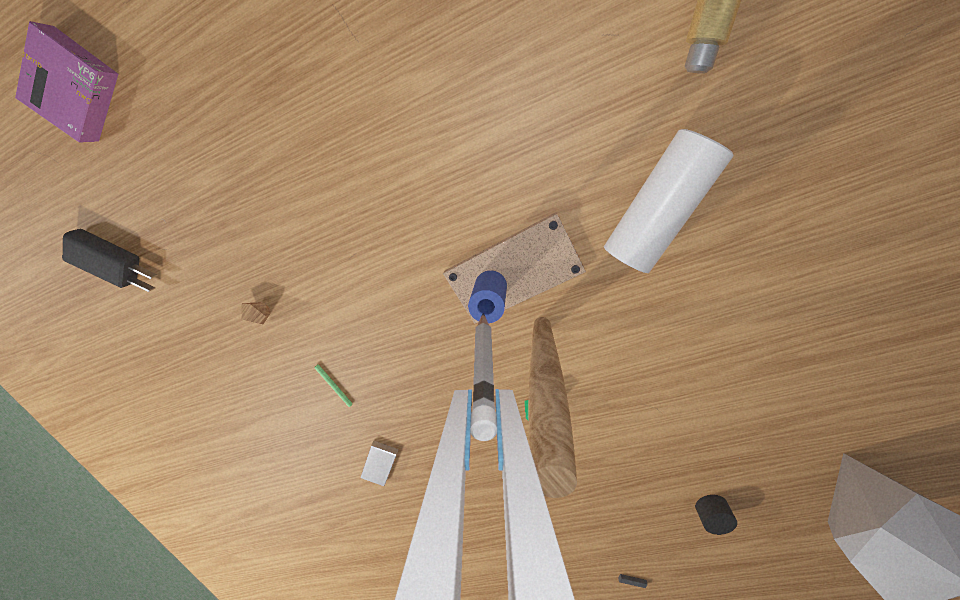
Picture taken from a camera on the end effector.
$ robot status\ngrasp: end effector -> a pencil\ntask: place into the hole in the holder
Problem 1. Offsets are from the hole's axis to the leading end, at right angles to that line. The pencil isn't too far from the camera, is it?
Yes, it is.
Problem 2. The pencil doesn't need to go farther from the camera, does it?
No, it doesn't.
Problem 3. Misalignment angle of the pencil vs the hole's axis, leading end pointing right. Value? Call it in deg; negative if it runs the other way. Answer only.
-6
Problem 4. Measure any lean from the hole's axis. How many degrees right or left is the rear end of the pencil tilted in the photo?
6° right.
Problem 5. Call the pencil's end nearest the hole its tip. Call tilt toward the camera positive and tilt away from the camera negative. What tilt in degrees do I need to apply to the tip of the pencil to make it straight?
+2°
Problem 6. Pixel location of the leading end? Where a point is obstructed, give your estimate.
[483, 313]
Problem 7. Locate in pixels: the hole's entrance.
[486, 307]
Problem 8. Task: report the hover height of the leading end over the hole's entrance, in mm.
7.0 mm
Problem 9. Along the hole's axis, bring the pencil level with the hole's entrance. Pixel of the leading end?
[484, 308]
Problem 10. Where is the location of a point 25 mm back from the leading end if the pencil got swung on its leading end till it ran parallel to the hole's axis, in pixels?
[478, 333]
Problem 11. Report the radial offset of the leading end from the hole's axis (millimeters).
1.7 mm
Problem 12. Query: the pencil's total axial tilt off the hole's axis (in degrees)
6°
